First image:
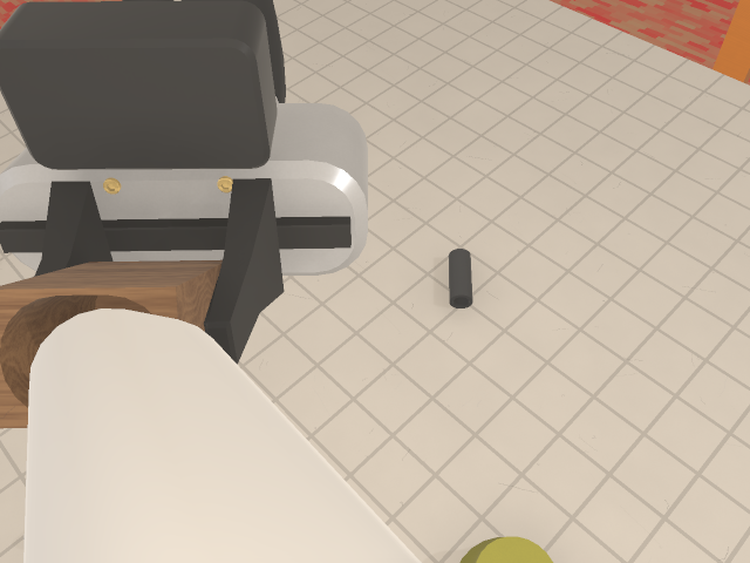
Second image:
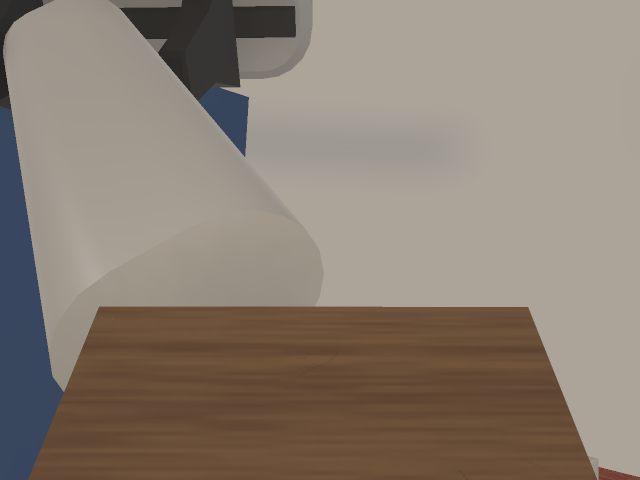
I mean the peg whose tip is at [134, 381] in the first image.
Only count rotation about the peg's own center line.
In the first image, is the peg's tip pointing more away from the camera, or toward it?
Away
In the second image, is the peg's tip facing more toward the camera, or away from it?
Toward
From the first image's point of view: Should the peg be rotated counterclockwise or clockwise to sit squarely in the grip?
Counterclockwise
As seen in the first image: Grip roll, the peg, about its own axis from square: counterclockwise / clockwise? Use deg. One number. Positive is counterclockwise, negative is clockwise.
-17
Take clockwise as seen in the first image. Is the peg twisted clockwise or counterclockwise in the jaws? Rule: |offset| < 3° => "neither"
Clockwise
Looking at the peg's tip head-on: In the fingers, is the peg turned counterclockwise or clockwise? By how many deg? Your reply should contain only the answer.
Counterclockwise, 17°
